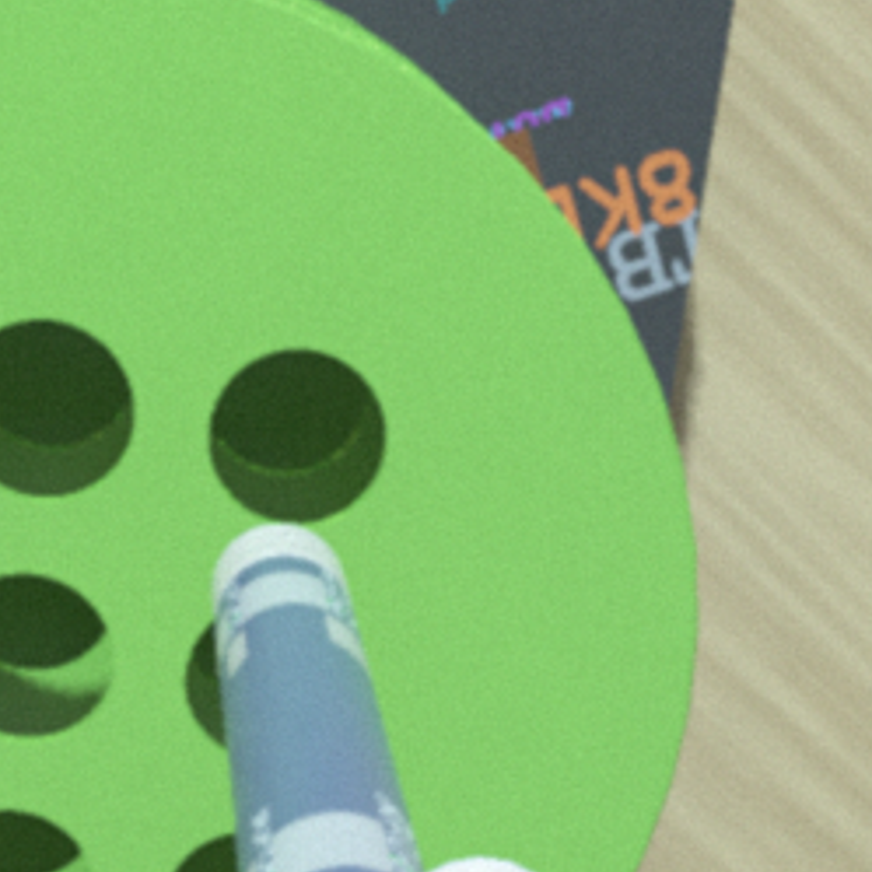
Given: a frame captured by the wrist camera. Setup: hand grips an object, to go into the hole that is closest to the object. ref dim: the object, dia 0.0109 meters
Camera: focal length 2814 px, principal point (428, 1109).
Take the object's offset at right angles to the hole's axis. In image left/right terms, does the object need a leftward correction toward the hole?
No
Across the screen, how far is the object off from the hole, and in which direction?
4 mm to the left
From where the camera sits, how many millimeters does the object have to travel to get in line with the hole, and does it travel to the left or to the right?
4 mm, to the right
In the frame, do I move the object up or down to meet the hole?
up
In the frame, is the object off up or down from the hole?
down
